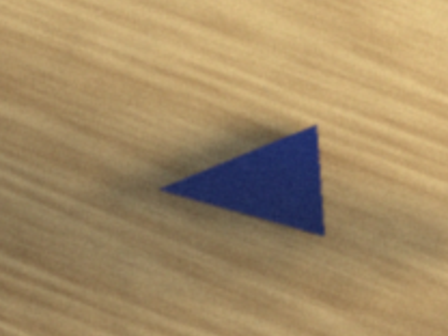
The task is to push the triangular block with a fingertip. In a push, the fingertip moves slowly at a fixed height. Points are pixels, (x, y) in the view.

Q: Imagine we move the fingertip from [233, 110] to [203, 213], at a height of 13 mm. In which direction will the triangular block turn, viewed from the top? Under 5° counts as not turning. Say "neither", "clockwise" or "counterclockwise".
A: counterclockwise
